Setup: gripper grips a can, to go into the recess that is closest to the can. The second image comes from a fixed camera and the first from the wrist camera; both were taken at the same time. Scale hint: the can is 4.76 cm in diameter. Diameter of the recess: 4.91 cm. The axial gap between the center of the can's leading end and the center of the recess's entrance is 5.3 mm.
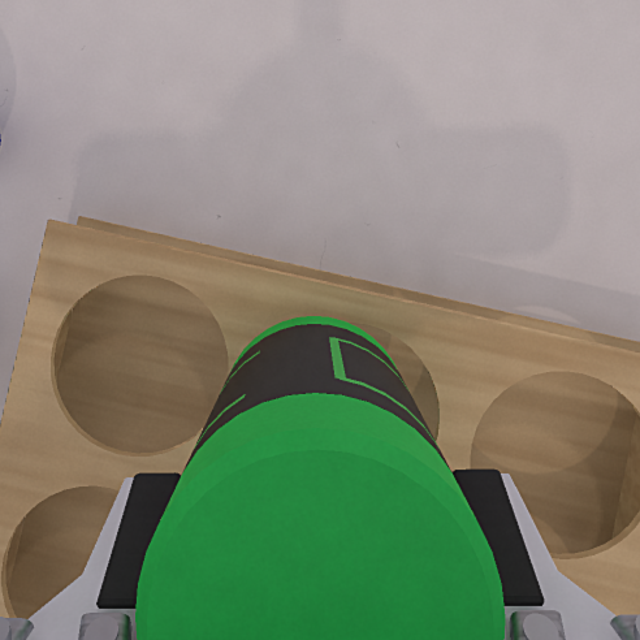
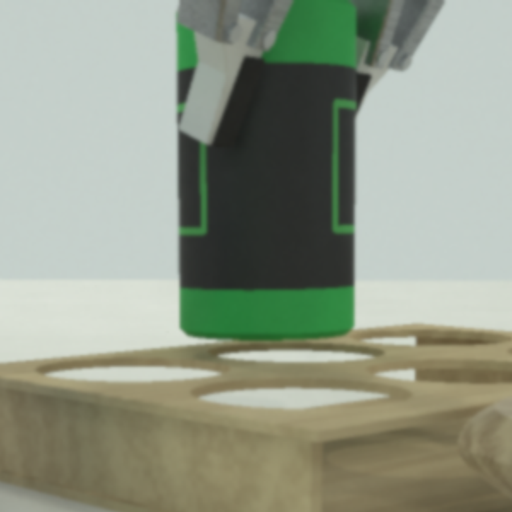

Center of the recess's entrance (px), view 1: [348, 414]
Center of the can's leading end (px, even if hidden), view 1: [314, 406]
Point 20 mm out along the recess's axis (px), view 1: [352, 443]
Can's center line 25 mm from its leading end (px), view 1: [315, 442]
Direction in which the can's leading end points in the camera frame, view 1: [0.02, 0.06, 1.00]
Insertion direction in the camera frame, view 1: [0.03, 0.04, 1.00]
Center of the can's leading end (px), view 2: [266, 334]
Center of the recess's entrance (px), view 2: [295, 351]
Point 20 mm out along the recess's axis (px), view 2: [296, 279]
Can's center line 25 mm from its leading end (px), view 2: [266, 242]
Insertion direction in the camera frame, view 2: [0.00, 0.99, 0.15]
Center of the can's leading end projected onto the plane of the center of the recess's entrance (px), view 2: [266, 353]
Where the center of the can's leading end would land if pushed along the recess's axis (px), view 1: [314, 399]

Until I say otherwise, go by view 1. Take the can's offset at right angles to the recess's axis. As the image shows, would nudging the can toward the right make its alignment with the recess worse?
No

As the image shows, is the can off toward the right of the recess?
No

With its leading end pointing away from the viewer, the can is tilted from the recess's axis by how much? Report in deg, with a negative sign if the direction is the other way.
1.0

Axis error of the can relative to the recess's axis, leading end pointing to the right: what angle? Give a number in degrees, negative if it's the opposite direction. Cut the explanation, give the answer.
-0.5

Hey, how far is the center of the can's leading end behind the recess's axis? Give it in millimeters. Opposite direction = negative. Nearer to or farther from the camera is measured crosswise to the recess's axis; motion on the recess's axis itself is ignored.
-4.4

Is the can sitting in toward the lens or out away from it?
in
